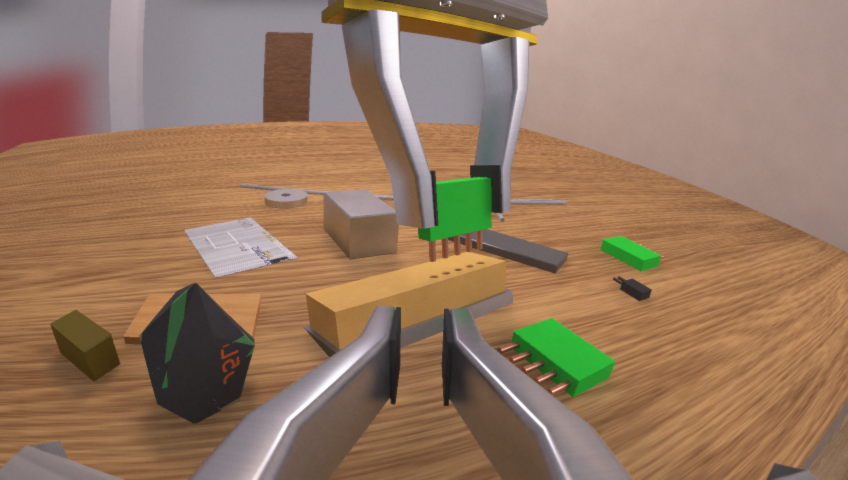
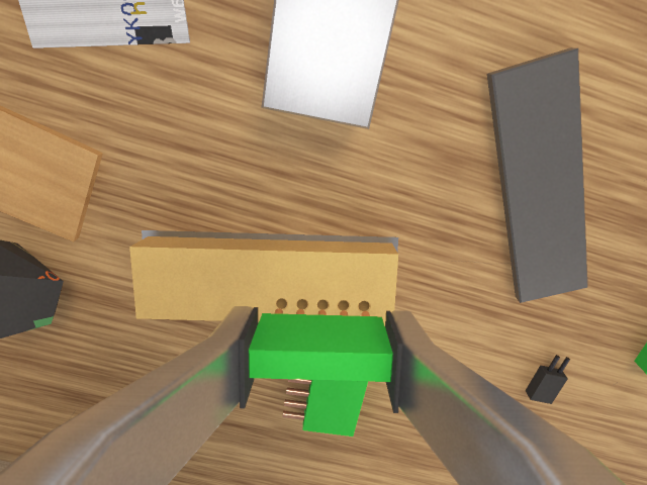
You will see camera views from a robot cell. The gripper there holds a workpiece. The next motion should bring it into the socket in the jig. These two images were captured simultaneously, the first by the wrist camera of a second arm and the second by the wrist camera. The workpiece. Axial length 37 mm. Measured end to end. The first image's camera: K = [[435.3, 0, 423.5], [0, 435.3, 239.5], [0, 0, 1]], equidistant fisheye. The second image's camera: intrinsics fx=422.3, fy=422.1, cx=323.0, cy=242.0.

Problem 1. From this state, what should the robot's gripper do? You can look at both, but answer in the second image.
It's lined up and straight, so slide it straight in.
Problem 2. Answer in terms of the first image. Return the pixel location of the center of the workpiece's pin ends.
[457, 254]
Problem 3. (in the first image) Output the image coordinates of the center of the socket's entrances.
[457, 269]
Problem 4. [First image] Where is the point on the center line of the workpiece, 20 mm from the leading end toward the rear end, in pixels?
[456, 214]
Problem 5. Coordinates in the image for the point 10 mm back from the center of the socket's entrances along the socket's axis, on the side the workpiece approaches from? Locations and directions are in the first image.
[457, 250]
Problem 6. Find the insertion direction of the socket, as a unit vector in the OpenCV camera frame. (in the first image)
[0.04, 0.97, 0.22]
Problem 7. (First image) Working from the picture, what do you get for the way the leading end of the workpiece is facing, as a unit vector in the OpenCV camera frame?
[0.04, 0.97, 0.22]
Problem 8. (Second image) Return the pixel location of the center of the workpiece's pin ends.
[322, 313]
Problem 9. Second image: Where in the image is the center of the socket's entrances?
[322, 305]
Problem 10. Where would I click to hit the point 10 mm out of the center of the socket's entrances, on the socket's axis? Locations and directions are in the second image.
[322, 316]
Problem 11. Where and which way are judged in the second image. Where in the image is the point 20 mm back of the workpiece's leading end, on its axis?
[321, 339]
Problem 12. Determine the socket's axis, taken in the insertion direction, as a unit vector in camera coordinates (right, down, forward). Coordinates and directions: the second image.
[0.01, -0.25, 0.97]
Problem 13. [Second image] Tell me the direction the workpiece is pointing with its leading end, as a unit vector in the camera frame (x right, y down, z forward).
[0.01, -0.25, 0.97]
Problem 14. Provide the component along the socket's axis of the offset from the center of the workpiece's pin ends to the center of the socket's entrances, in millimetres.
8
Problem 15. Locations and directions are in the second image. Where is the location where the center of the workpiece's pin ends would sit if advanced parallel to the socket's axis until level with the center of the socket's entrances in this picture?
[322, 305]
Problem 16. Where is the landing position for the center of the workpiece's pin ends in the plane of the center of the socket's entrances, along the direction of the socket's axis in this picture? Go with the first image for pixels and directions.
[457, 269]
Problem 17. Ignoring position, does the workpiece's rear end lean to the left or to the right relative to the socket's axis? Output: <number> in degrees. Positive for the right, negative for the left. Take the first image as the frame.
+0.1
